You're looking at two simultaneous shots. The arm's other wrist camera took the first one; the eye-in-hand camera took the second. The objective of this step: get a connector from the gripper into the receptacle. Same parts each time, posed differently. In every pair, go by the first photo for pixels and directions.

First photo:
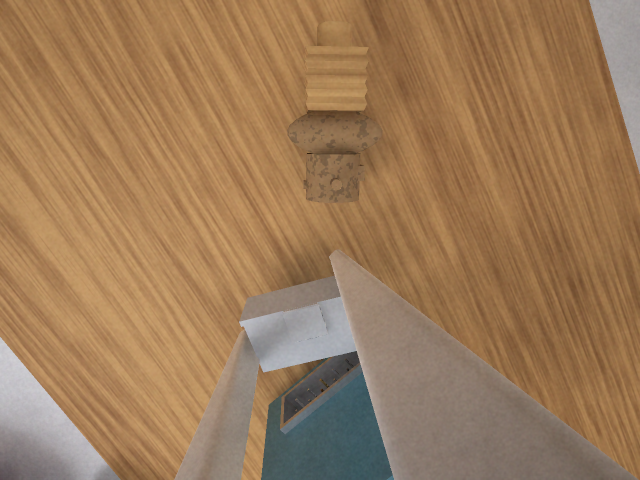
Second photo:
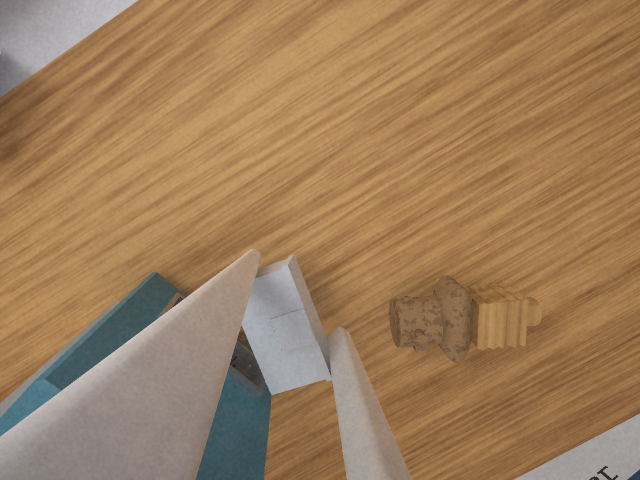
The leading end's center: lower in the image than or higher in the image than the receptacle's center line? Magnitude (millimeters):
6.3 mm higher

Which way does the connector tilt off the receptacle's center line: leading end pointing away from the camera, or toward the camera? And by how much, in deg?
15.0° away

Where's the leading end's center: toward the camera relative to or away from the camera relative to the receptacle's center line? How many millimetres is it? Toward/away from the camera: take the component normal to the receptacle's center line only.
2.5 mm toward

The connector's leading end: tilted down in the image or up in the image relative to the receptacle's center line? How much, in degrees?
21.0° down

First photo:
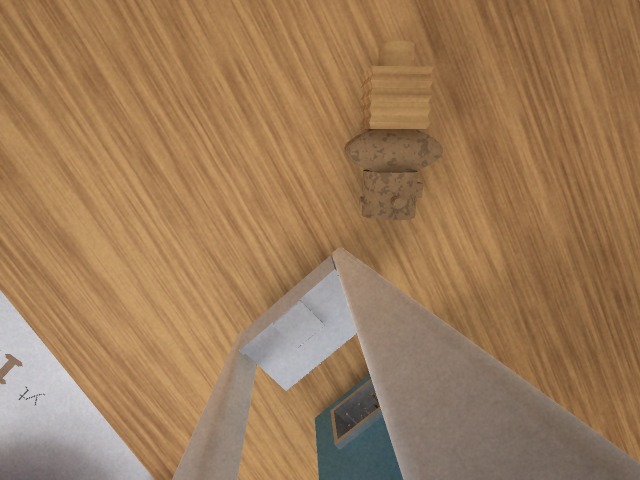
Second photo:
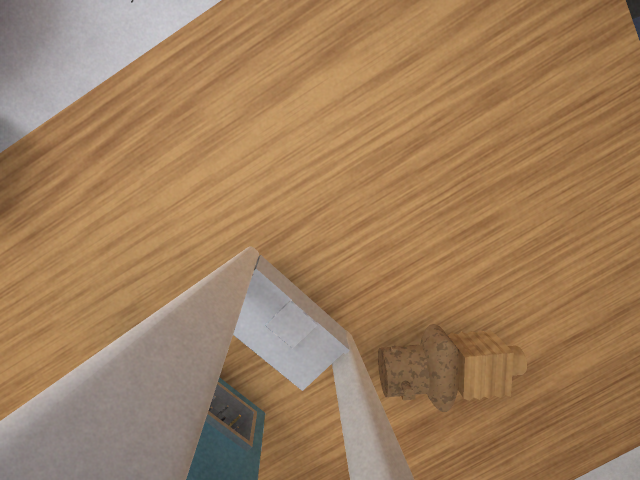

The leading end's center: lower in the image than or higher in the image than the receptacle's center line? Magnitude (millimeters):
0.0 mm

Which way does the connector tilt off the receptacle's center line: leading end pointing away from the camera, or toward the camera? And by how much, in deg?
0.0°

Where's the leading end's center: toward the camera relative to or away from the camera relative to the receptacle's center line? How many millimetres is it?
0.0 mm

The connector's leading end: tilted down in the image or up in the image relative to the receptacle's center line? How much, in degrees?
0.0°
